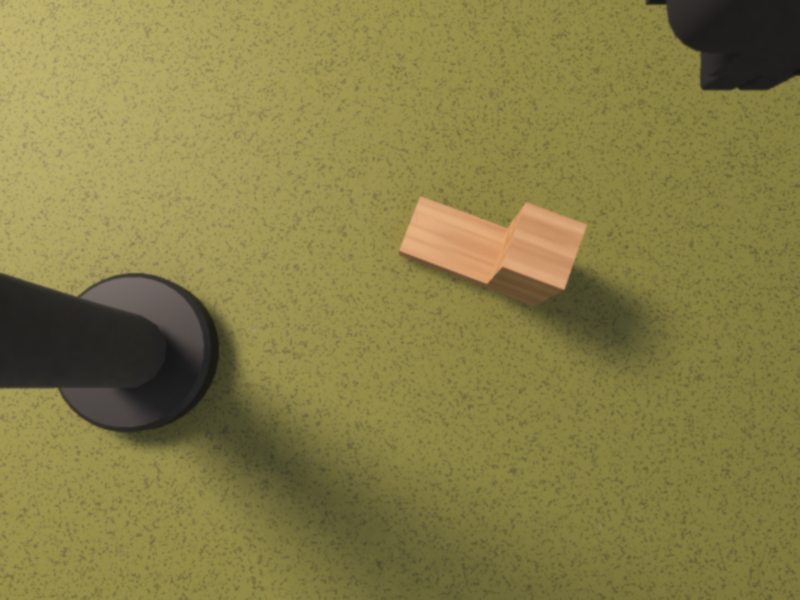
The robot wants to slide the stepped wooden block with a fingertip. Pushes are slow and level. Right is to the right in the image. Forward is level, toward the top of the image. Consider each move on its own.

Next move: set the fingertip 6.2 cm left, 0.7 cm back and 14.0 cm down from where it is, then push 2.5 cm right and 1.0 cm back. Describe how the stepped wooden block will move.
It slides, and turns clockwise by about 15° (seen from above).

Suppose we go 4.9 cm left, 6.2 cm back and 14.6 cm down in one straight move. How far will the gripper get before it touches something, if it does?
About 13.8 cm

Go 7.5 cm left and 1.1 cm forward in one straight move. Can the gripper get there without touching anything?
Yes.
